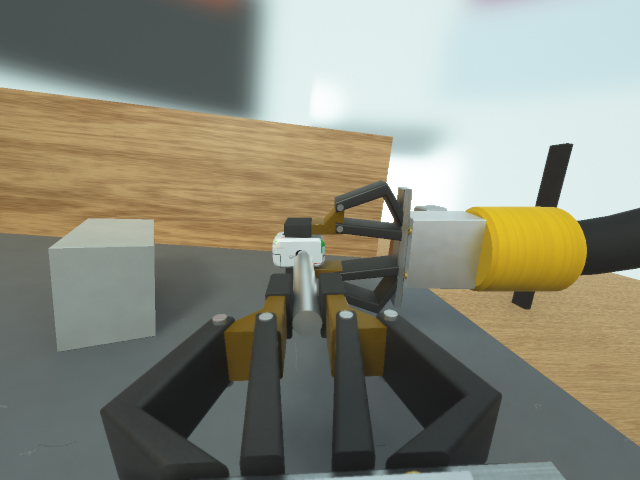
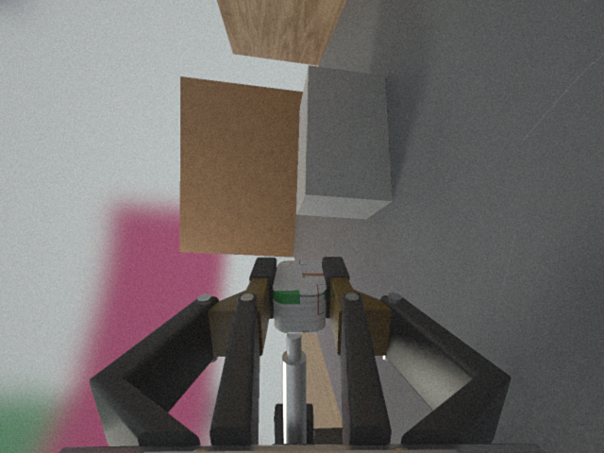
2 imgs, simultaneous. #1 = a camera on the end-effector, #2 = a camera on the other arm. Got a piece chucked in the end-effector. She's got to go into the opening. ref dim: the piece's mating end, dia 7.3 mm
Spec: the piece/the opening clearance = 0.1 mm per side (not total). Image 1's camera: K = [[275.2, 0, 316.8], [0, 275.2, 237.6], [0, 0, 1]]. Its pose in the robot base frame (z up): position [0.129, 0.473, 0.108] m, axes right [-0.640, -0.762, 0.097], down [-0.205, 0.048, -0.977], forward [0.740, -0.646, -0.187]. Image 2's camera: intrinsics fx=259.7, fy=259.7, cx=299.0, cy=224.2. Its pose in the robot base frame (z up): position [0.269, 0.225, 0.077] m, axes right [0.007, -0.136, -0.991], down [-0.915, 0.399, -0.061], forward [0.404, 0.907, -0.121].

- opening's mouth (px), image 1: [300, 254]
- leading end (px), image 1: [302, 255]
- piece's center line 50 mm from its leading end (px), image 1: [305, 289]
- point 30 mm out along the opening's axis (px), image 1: [300, 271]
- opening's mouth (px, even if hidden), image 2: [301, 312]
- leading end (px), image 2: [293, 334]
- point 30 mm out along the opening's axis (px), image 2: [301, 366]
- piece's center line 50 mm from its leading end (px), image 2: [294, 419]
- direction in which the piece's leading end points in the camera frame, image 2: [-0.01, -0.98, -0.20]
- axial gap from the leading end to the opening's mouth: 10.7 mm
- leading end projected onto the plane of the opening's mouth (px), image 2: [293, 314]
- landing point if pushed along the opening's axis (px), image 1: [302, 250]

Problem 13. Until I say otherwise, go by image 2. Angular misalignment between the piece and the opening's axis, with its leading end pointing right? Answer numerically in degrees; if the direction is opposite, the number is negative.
0

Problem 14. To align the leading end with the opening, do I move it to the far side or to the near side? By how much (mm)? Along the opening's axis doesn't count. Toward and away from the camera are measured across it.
far side, 1.6 mm

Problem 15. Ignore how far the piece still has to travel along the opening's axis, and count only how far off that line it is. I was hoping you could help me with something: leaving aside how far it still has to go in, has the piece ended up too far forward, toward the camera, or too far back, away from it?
forward

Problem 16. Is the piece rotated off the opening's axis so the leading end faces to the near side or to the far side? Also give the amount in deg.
far side, 1°

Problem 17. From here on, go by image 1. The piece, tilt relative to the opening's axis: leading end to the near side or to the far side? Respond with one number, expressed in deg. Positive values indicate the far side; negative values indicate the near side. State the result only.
0
